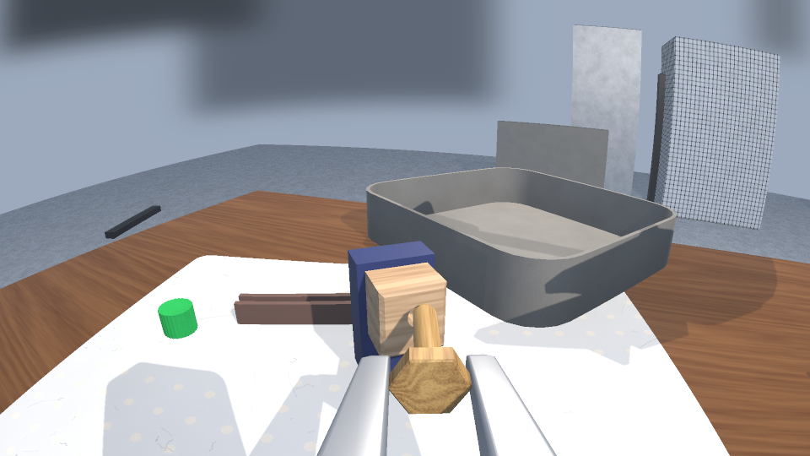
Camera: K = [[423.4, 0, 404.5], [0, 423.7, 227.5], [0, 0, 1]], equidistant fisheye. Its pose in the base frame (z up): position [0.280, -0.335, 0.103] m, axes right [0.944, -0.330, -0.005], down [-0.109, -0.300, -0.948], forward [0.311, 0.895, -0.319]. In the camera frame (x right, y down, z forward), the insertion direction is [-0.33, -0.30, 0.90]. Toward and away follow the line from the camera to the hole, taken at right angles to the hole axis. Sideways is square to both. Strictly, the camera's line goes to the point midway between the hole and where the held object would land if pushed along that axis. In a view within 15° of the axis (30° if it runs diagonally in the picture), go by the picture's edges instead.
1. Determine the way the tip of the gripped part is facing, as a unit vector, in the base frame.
[0.33, 0.94, 0.03]
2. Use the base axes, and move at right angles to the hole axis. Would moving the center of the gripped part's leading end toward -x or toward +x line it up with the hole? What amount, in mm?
-x, 0.1 mm
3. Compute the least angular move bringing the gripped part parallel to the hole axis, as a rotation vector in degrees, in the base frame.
[-2, 0, 19]
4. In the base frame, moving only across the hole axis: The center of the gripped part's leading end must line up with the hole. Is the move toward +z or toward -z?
-z
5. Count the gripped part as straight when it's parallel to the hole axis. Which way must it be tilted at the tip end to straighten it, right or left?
left
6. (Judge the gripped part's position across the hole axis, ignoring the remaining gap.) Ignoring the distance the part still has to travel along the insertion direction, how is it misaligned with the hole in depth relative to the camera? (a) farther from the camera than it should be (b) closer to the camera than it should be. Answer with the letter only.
b
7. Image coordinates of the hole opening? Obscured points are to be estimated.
(420, 316)
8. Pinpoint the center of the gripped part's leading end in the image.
(424, 308)
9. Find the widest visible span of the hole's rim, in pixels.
27 px
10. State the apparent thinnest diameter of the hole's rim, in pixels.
21 px
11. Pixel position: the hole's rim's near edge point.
(413, 307)
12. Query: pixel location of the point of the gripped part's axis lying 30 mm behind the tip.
(429, 370)
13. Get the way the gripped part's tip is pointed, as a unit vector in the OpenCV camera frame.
[0.00, -0.34, 0.94]
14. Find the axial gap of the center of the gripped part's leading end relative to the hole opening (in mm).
3.0 mm
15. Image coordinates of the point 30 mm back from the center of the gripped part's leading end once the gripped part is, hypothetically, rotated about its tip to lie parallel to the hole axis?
(468, 362)
